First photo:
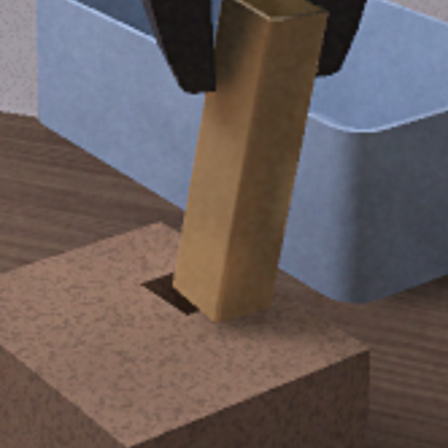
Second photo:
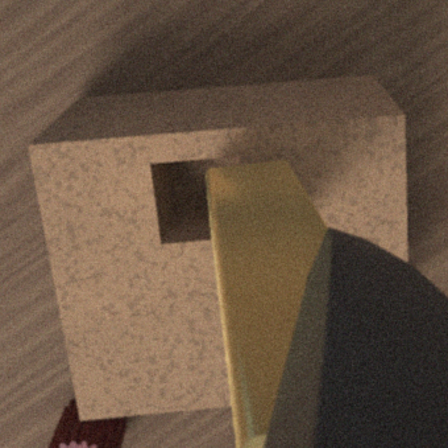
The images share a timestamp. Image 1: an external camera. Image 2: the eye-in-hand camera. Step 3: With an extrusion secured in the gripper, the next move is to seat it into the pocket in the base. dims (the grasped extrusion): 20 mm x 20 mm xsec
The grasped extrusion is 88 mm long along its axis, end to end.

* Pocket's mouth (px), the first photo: (193, 288)
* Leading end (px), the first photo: (221, 295)
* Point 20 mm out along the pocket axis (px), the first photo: (194, 223)
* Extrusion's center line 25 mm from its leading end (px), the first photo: (235, 215)
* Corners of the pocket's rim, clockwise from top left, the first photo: (139, 283), (199, 263), (248, 293), (187, 315)
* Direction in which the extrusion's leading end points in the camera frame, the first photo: [-0.11, 0.94, 0.33]
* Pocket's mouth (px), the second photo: (199, 201)
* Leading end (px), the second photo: (250, 204)
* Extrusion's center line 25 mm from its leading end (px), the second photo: (264, 247)
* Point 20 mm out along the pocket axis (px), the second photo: (190, 241)
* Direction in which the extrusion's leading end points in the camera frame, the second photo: [-0.18, -0.16, 0.97]
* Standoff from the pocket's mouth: 4 mm
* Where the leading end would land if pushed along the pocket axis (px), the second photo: (250, 198)
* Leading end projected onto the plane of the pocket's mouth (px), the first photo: (221, 307)

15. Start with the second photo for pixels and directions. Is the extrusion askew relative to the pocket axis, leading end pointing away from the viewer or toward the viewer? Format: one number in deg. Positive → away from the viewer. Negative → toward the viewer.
6

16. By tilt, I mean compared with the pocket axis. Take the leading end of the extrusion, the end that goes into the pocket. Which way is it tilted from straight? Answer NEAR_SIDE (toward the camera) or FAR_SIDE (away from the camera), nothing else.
FAR_SIDE

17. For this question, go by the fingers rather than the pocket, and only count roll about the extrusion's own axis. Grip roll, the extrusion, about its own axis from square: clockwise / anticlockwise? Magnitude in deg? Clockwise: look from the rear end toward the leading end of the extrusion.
22° anticlockwise

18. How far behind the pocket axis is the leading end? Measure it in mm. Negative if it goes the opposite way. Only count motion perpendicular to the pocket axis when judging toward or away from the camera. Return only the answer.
-2

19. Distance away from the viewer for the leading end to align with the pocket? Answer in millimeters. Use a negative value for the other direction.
2

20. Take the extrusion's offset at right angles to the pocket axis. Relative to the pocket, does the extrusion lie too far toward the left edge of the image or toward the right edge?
It lies too far toward the right edge.

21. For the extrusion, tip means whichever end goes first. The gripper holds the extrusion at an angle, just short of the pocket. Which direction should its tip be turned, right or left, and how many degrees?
Right, 6 degrees

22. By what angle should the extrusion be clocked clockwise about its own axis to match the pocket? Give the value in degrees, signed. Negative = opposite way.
-1
